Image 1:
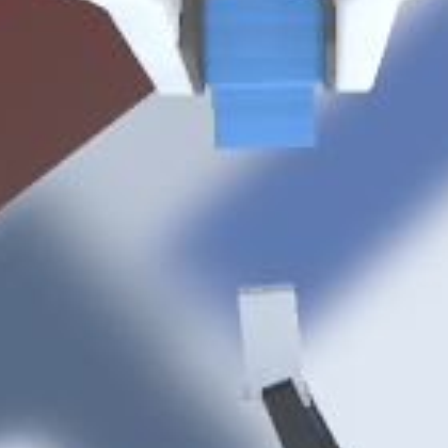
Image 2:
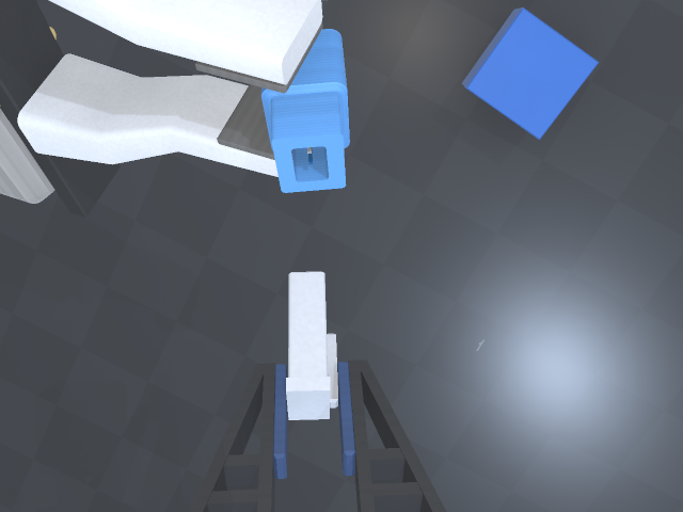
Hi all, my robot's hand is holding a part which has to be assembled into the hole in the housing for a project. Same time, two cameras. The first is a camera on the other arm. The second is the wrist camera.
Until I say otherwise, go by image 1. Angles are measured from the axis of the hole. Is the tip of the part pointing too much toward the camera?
No
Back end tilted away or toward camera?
toward
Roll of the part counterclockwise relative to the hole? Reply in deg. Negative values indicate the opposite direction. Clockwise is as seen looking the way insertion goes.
-4
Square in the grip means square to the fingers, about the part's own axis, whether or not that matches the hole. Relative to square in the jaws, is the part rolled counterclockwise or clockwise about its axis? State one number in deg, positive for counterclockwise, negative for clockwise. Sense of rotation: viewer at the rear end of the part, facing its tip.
0
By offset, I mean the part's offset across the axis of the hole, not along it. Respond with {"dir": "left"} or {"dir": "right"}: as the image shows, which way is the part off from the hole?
{"dir": "left"}
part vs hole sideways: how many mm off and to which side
0.7 mm, left
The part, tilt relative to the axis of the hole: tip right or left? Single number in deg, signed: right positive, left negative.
-4
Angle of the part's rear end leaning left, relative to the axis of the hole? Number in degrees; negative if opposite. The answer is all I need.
-4
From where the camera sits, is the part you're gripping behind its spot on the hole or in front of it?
In front
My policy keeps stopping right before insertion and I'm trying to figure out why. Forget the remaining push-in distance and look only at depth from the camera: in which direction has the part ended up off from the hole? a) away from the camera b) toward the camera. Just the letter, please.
b
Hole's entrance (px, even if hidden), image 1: (266, 143)
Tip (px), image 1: (265, 288)
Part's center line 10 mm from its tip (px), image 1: (271, 347)
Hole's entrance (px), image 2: (310, 164)
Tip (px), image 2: (307, 286)
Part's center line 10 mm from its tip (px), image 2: (307, 343)
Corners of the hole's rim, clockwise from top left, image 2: (290, 148), (325, 146), (329, 179), (296, 182)
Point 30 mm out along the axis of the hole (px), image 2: (320, 321)
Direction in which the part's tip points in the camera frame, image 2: [-0.04, -0.82, 0.57]
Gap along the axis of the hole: 23.4 mm
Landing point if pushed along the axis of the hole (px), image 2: (300, 167)
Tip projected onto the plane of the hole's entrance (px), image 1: (261, 144)
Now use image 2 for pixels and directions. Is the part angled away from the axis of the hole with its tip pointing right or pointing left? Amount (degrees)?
2° right
